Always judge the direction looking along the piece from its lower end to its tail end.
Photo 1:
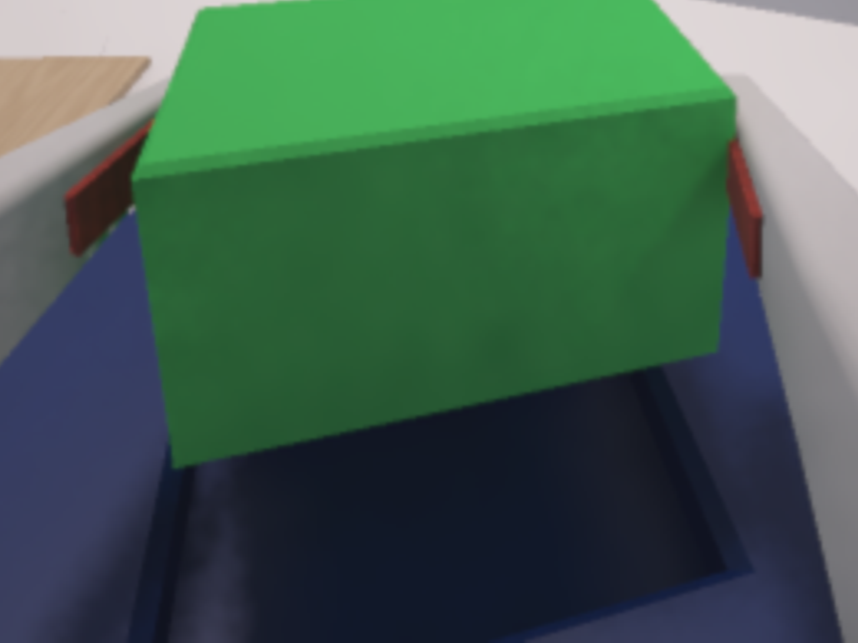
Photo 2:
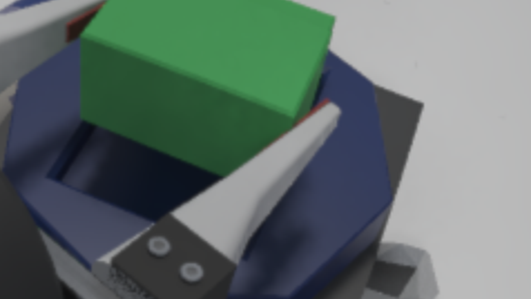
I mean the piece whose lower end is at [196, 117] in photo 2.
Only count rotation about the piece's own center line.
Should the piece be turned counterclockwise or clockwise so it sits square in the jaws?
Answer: counterclockwise

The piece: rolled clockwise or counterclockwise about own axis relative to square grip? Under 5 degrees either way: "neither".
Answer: clockwise
